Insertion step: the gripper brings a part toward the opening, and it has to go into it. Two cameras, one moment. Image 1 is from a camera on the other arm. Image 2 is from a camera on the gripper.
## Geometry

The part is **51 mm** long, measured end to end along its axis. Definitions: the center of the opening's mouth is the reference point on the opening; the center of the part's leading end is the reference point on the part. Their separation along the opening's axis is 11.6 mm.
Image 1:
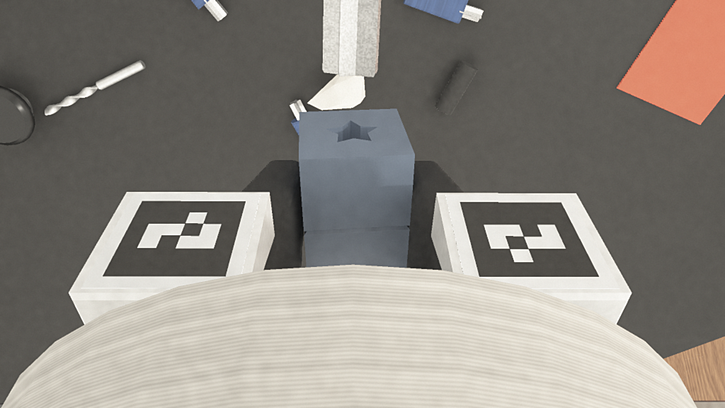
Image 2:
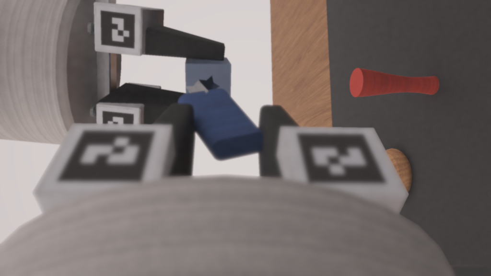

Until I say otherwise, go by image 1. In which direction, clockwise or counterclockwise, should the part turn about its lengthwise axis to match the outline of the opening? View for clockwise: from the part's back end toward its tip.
clockwise

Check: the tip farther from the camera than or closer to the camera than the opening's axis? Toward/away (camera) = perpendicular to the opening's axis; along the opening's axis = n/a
closer

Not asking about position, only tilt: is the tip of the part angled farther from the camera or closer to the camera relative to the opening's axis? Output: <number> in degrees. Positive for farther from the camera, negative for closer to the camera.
-12

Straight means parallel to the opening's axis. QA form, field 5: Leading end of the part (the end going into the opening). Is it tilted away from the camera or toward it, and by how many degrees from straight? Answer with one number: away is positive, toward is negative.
-12°
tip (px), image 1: x=352, y=73
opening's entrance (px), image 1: x=352, y=131
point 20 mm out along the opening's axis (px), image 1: x=351, y=6
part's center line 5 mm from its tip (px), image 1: x=353, y=38
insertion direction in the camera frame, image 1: [0.00, 0.84, 0.54]
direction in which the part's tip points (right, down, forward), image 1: [-0.04, 0.94, 0.35]
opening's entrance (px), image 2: x=208, y=86
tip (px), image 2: x=195, y=91
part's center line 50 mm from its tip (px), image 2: x=238, y=145
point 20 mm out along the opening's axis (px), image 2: x=210, y=97
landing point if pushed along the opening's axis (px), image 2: x=195, y=85
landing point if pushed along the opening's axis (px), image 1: x=352, y=145
